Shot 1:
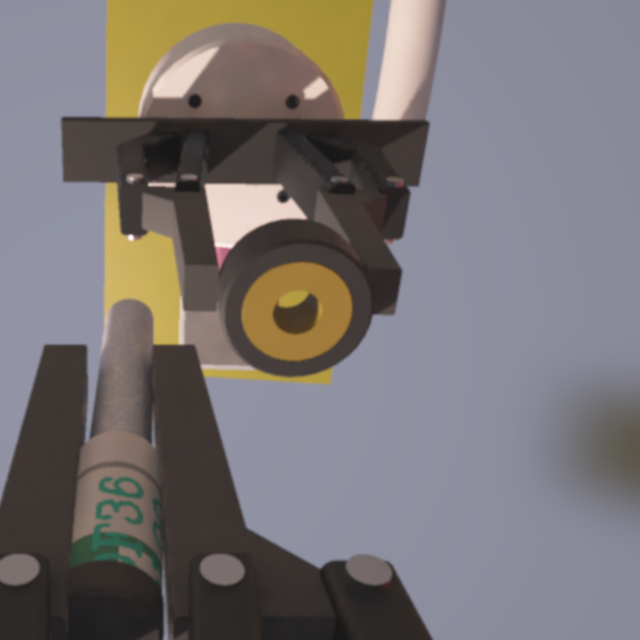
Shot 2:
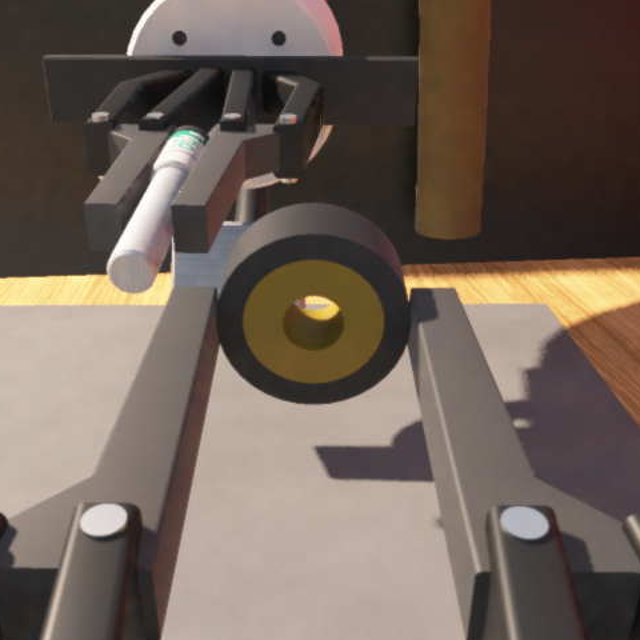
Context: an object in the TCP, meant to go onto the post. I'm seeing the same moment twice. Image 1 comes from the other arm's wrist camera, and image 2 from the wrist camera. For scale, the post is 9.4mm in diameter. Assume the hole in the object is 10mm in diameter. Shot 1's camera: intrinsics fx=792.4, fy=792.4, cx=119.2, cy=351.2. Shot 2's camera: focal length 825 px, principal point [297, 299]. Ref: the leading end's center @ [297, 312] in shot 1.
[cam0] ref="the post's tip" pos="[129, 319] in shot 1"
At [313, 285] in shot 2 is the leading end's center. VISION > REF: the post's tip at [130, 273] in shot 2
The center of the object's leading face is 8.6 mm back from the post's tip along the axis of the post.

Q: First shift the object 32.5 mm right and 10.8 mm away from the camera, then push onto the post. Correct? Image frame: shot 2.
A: No. That move goes the wrong way. Shift the object 32.5 mm left and 10.8 mm away from the camera. Then push it straight on.

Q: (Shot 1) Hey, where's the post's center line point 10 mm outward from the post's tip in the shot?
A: [131, 298]

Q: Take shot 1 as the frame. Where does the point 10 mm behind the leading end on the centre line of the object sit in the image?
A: [290, 293]

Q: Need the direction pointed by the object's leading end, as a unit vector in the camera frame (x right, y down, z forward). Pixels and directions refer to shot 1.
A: [-0.05, 0.46, -0.89]

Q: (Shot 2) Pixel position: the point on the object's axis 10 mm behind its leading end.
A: [313, 312]

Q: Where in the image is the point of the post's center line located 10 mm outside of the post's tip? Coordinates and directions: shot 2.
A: [119, 297]

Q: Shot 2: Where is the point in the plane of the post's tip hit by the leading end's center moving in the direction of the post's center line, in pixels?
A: [313, 264]

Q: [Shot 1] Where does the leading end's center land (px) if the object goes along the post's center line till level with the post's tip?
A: [304, 330]
